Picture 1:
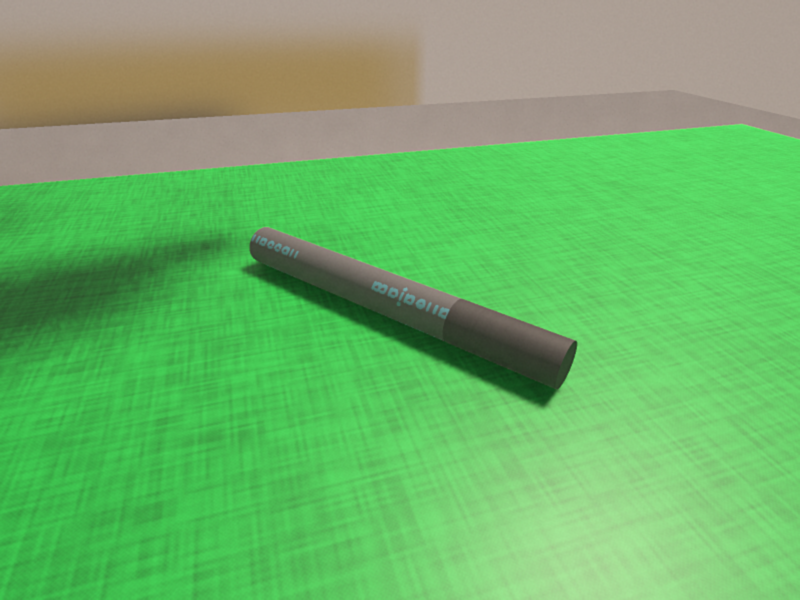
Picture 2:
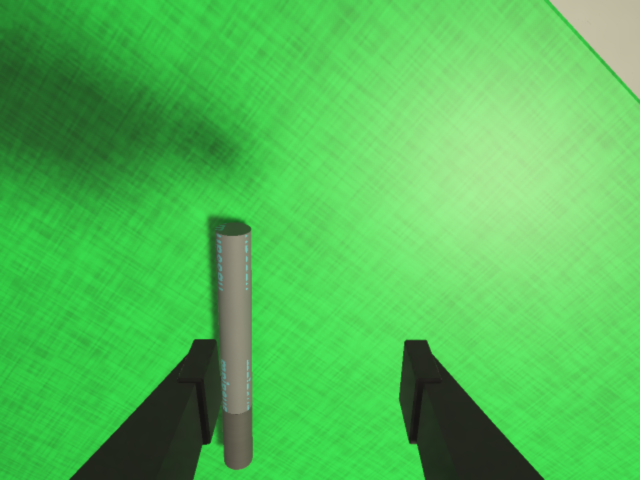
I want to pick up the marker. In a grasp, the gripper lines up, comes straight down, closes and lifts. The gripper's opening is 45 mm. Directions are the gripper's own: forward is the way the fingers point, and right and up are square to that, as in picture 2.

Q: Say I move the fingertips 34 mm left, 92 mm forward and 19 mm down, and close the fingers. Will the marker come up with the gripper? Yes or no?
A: No

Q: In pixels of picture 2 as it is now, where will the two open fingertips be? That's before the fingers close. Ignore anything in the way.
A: (187, 269) and (288, 269)

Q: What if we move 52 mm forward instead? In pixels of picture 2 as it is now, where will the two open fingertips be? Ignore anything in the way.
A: (248, 272) and (375, 272)

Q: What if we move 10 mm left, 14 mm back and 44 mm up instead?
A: (133, 226) and (379, 227)
